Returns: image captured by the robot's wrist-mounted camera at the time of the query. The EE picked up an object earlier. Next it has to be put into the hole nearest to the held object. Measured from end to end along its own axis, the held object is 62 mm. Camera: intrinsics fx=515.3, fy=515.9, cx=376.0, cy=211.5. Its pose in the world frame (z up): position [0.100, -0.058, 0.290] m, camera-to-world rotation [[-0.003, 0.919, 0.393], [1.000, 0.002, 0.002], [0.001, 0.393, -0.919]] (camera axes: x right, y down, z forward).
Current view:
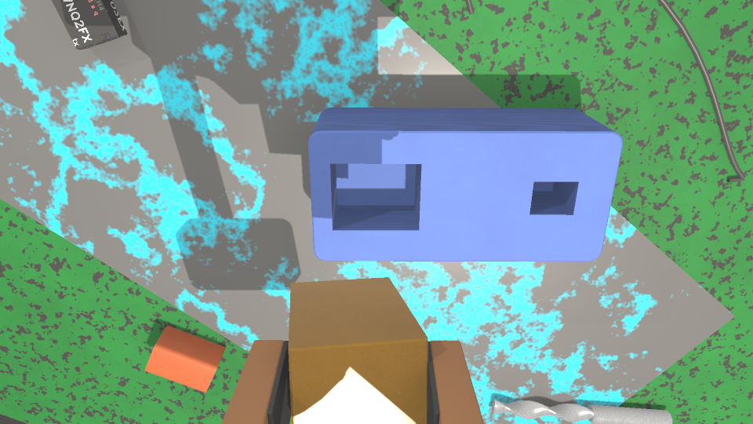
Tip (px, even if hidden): (341, 315)
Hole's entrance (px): (375, 198)
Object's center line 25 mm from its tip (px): (347, 341)
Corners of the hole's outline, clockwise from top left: (330, 163), (421, 164), (419, 230), (332, 230)
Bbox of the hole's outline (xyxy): [330, 163, 421, 230]
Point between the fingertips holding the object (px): (357, 371)
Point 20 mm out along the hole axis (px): (375, 214)
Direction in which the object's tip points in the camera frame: [-0.15, -0.15, 0.98]
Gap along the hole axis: 71.1 mm
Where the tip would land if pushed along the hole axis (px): (350, 234)
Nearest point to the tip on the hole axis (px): (375, 269)
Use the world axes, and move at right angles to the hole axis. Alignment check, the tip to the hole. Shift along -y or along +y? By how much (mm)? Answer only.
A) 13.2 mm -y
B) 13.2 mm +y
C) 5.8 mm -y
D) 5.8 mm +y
B
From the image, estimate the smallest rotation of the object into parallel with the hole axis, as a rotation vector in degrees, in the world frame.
[9, 15, 0]
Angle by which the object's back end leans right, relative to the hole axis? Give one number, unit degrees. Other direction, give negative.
+7.7
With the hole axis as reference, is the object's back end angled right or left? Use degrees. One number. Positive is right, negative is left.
+7.7
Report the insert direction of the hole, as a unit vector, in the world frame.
[0.00, 0.00, -1.00]
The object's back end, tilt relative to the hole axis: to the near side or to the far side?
Near side
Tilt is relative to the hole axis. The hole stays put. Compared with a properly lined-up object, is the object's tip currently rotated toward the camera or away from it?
The tip is rotated 15.1° away from the camera.
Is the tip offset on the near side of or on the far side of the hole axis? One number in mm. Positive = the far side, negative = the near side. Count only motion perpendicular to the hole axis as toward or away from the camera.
+21.0
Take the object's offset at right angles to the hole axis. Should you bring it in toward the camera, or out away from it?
In toward the camera
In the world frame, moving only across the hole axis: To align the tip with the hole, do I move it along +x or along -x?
-x
